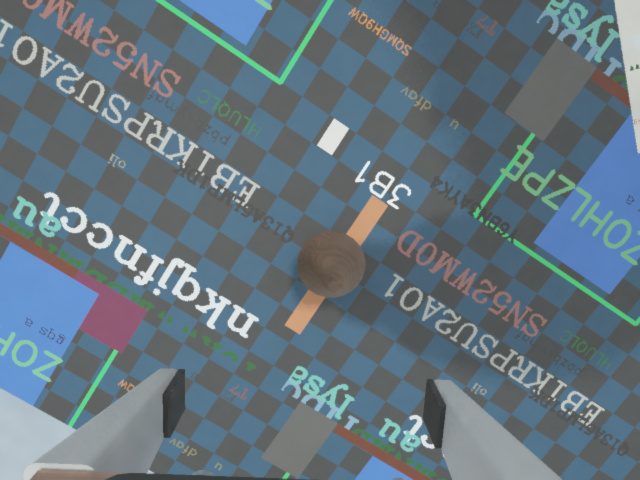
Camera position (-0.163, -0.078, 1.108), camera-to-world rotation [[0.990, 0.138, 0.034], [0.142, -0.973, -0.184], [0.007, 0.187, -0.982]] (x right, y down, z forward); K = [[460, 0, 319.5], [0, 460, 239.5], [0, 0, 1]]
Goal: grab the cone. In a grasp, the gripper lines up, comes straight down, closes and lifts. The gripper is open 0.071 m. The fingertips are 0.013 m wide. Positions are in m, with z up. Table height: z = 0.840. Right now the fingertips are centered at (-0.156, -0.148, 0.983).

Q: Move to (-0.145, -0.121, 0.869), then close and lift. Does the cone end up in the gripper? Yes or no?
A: No

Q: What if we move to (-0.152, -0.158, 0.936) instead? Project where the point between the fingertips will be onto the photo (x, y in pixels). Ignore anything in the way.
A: (314, 356)

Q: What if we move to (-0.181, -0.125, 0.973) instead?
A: (236, 299)
